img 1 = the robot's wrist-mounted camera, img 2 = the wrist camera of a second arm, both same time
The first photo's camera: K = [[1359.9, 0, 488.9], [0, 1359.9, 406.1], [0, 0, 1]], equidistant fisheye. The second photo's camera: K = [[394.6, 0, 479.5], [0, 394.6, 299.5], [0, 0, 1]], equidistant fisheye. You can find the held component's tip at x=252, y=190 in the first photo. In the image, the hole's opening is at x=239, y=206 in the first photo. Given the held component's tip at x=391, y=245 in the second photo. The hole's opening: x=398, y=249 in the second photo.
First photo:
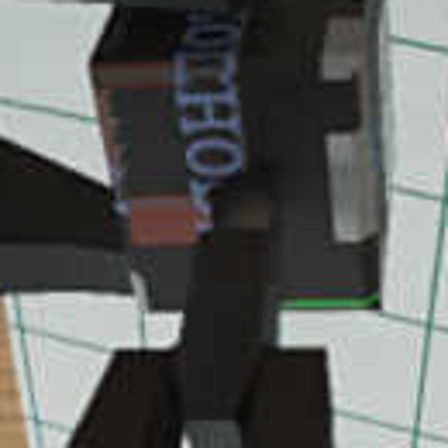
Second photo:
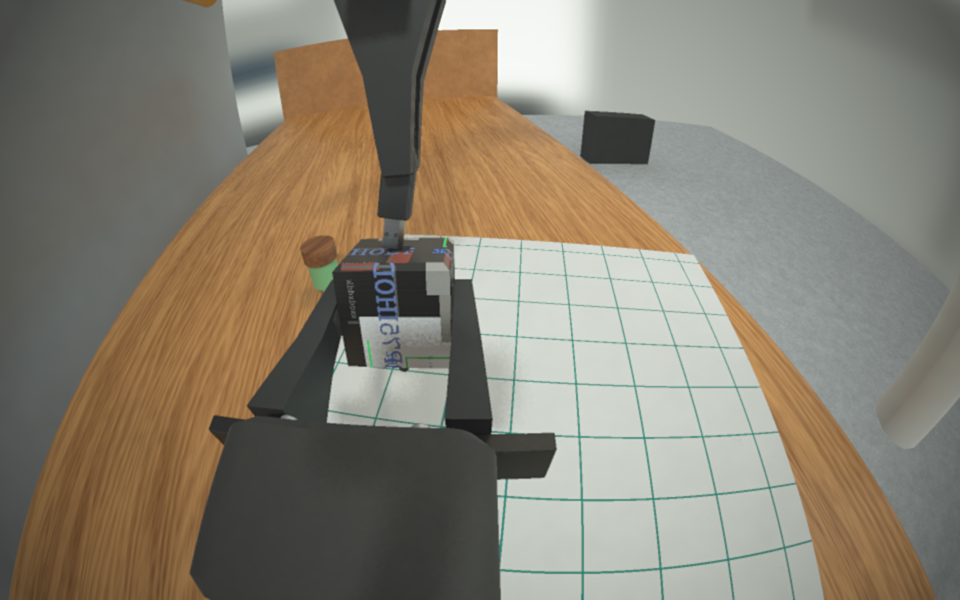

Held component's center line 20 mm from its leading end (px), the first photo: x=233, y=308
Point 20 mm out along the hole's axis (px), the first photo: x=217, y=306
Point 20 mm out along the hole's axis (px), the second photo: x=395, y=198
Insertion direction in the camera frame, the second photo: [-0.01, 0.90, 0.43]
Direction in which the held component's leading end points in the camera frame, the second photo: [-0.16, 0.89, 0.43]
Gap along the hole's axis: 0.7 mm
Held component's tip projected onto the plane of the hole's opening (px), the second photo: x=392, y=247
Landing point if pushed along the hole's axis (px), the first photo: x=253, y=187

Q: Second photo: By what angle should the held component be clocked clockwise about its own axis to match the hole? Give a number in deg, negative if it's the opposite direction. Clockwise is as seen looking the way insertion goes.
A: 0.0

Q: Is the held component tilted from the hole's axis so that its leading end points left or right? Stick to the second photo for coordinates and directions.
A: Left

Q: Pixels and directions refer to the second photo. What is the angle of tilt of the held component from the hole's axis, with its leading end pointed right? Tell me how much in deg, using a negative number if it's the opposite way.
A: -8.4

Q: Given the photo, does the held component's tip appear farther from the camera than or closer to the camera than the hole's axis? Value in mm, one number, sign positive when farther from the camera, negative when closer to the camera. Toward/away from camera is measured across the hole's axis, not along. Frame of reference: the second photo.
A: 2.8

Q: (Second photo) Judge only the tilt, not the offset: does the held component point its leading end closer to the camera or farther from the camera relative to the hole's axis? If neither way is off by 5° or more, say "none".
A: none

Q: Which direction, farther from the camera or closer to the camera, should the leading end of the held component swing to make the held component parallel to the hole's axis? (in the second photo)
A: Closer

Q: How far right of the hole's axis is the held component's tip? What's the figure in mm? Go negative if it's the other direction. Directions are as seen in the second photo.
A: -2.5

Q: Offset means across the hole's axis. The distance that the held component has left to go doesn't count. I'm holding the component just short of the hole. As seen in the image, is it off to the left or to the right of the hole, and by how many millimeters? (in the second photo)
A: To the left, 2.5 mm

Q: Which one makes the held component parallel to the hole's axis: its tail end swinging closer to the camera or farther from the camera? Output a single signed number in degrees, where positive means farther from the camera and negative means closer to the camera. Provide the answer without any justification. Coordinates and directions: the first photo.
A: -8.6

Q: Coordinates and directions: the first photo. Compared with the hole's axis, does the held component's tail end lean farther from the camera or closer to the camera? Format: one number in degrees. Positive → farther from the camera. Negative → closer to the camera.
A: 8.6
